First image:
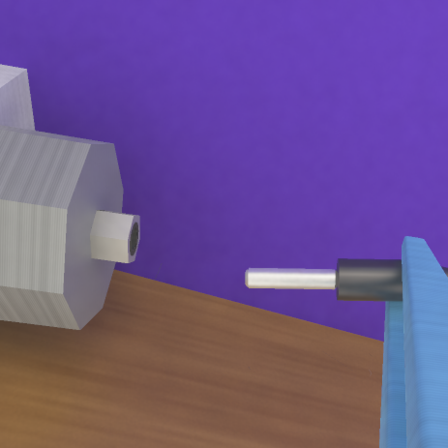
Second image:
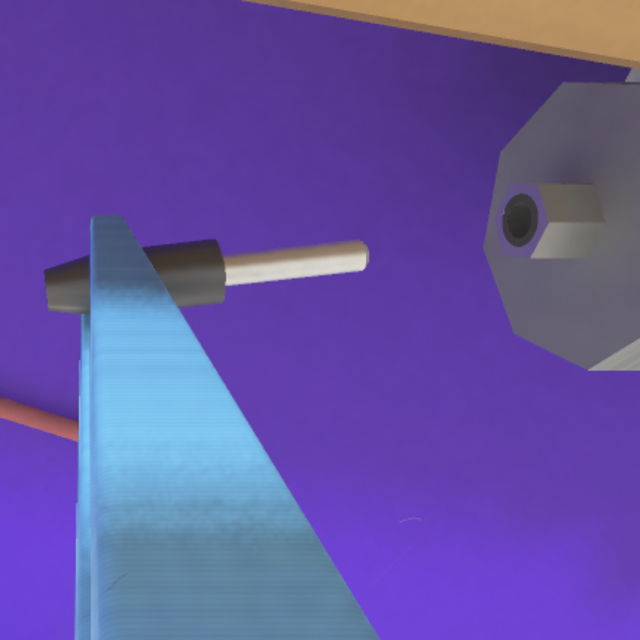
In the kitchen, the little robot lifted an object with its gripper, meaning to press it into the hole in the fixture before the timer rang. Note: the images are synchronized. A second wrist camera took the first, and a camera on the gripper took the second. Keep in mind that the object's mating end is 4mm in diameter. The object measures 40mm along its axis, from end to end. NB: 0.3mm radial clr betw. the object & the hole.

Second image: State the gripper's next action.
Swing the object's back end 7° up in the image and 5° toward the camera, pivoting on its tip. Shift the object 4.4 mm up in the image and 6.3 mm away from the camera. Then slide it straight in.

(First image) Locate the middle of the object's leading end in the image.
(245, 277)

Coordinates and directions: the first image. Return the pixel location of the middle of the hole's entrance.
(134, 239)

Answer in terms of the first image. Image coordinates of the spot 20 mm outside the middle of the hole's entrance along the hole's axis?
(232, 253)

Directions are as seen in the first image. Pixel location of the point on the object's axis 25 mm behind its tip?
(373, 280)

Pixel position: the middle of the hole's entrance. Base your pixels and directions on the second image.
(519, 220)

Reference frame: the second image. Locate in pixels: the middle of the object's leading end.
(364, 254)

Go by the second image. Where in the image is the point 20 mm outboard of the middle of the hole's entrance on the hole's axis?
(368, 220)

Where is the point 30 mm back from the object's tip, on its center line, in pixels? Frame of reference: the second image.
(121, 281)

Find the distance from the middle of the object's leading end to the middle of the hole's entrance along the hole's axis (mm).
23.4 mm

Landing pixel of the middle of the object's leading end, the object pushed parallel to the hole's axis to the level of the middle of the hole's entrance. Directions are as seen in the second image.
(552, 254)

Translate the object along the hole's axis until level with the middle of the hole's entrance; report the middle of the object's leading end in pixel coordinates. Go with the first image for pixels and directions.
(123, 260)

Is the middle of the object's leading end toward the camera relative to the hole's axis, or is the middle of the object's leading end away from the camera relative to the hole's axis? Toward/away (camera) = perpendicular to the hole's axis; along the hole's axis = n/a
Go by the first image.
toward

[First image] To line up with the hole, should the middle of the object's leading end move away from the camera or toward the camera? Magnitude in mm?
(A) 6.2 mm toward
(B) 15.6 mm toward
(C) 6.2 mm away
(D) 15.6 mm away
C
